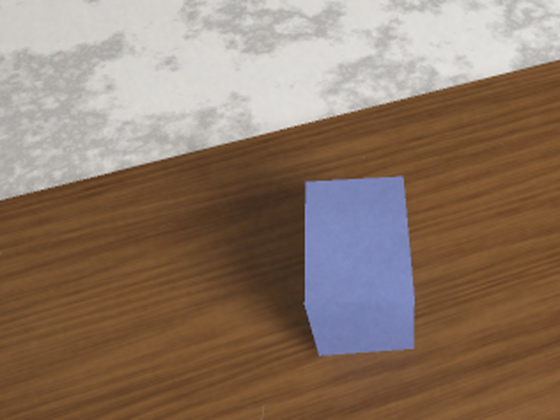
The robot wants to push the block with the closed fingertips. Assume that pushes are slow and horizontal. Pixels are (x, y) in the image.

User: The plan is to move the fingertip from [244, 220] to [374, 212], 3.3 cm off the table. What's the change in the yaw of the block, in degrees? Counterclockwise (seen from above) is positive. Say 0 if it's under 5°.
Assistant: -45
